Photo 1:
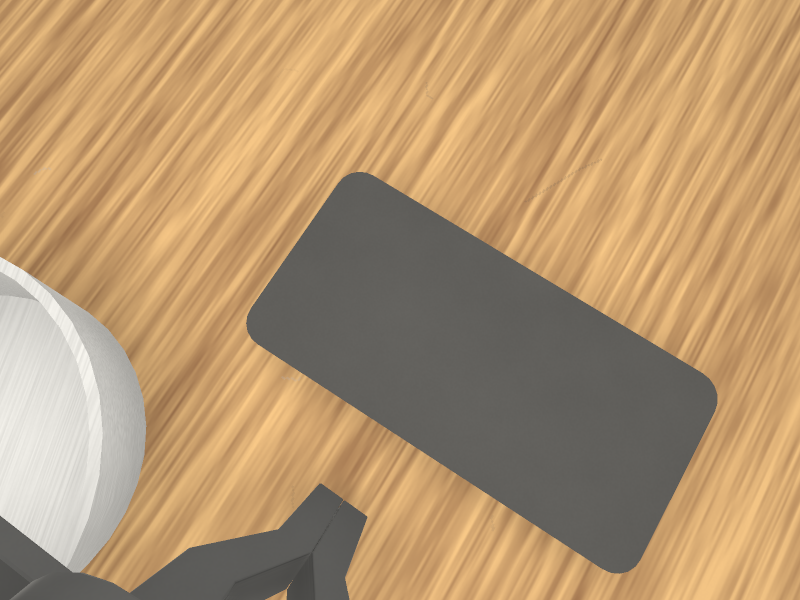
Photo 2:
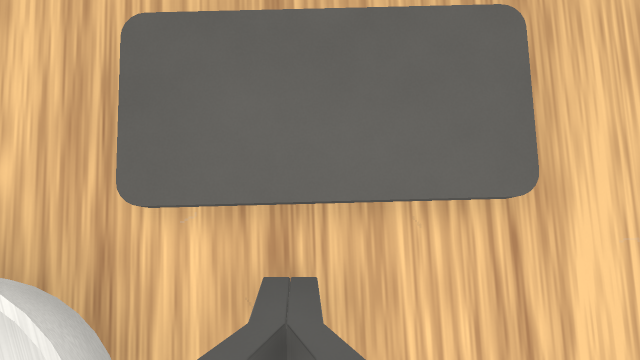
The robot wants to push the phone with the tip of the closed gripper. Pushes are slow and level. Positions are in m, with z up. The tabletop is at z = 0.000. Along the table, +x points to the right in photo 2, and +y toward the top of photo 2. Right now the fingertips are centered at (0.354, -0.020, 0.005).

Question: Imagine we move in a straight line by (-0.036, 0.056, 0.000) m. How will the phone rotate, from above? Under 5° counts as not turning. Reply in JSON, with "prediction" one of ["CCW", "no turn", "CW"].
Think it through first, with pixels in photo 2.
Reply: The push goes from (290, 298) to (195, 142).
In photo 2, it goes mostly up.
The center of mass is at (325, 105).
The push's line passes left of the center of mass.
Pushing up, left of the center of mass, turns it clockwise.
Answer: {"prediction": "CW"}
